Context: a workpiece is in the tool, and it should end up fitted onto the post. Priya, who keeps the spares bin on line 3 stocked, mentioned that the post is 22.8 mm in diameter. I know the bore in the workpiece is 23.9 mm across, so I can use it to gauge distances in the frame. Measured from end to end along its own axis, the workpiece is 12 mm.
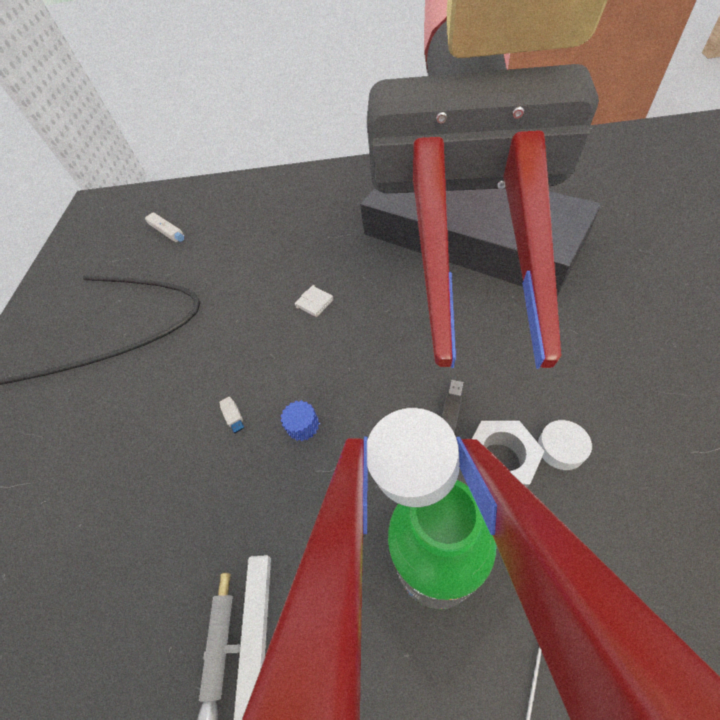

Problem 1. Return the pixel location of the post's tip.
[446, 512]
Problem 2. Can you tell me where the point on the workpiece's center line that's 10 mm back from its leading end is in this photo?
[411, 451]
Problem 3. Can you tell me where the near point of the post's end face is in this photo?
[444, 549]
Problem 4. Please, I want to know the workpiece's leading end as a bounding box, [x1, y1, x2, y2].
[373, 423, 459, 506]
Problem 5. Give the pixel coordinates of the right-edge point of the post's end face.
[481, 516]
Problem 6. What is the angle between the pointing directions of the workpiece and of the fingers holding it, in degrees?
47 deg
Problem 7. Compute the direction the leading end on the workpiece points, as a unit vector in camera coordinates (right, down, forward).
[0.24, 0.54, 0.81]
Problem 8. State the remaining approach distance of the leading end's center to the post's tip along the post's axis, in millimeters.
Unclear from nearly end-on: about 0 to 14 mm. A side view would settle it.
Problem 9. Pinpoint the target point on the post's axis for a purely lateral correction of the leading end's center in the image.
[447, 506]
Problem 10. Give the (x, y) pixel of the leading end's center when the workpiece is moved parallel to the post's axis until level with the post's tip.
[415, 470]
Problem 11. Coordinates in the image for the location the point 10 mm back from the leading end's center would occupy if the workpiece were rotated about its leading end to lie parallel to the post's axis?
[415, 451]
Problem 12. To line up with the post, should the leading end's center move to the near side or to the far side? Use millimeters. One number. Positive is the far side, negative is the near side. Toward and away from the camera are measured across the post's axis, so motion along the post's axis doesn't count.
-12.6
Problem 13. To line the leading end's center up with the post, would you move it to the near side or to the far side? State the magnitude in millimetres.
near side, 12.6 mm
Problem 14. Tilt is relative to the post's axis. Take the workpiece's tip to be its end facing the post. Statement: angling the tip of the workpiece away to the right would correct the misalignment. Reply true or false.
false
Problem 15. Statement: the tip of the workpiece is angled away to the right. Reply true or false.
true
